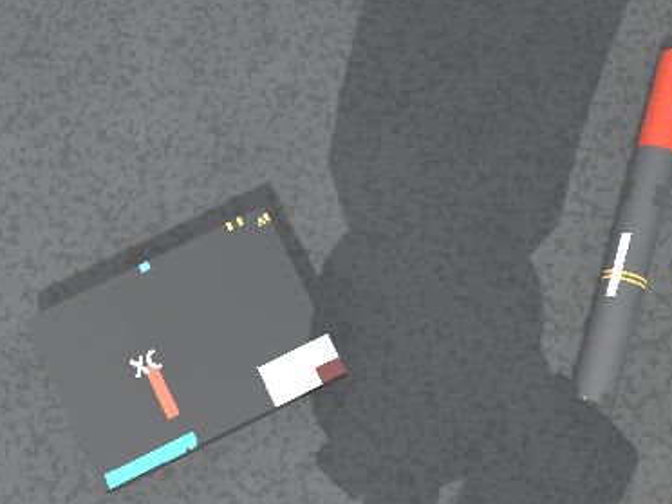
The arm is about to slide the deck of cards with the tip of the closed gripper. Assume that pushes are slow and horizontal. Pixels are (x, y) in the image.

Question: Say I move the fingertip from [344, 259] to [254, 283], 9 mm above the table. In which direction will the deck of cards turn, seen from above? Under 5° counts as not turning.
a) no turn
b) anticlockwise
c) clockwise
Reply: b
